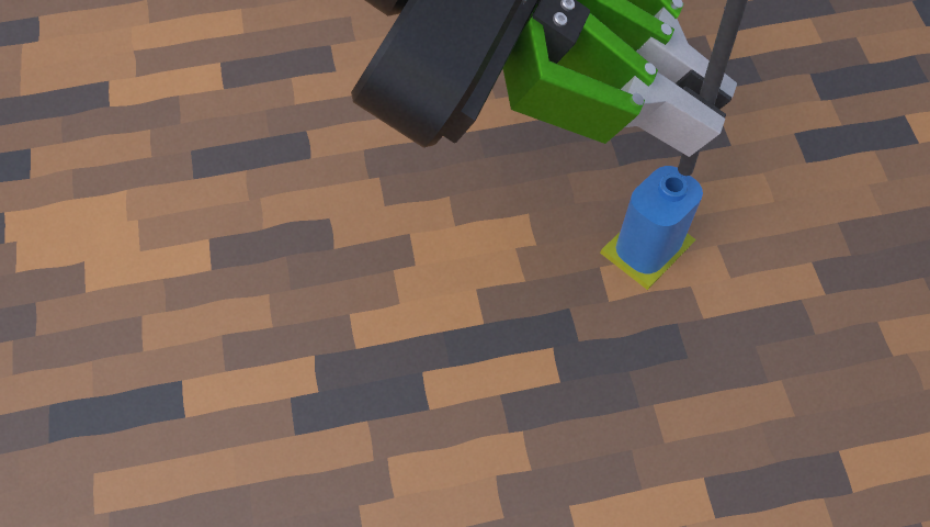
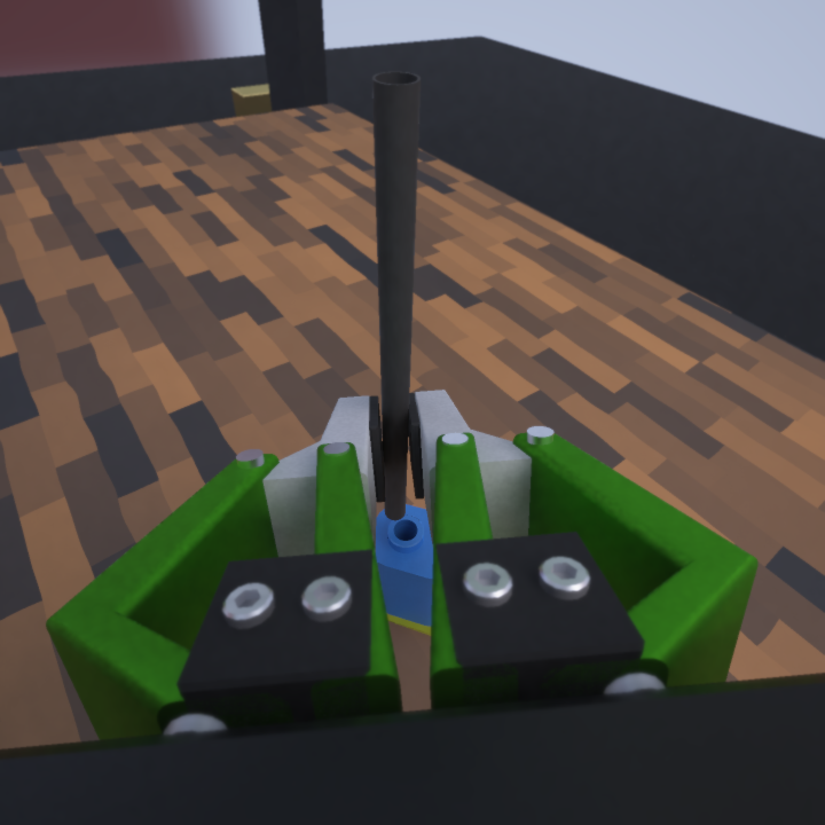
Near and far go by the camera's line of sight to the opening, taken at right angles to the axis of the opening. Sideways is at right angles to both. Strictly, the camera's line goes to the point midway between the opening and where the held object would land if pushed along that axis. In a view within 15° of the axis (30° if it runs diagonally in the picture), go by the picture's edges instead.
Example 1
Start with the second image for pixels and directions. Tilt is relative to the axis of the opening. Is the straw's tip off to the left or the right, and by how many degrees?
The left, 2°
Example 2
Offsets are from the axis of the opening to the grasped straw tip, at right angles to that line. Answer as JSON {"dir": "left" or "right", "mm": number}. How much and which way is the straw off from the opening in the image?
{"dir": "left", "mm": 3}
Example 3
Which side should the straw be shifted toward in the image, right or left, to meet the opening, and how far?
Right, 3 mm
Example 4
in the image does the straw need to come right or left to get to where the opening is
right
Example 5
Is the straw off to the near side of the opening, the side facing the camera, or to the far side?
far
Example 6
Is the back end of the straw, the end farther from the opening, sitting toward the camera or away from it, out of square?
Toward the camera
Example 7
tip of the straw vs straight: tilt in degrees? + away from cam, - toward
+2°
